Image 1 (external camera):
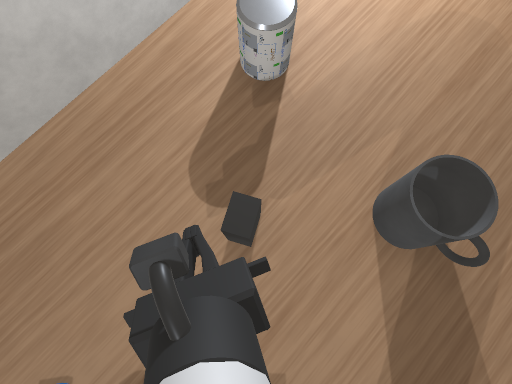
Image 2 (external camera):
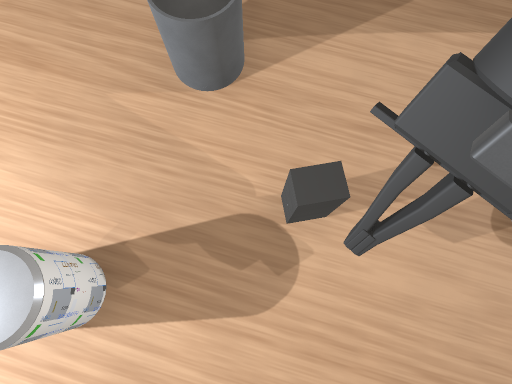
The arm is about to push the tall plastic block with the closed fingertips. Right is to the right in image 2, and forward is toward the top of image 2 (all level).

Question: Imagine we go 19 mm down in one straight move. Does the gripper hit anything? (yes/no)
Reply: no
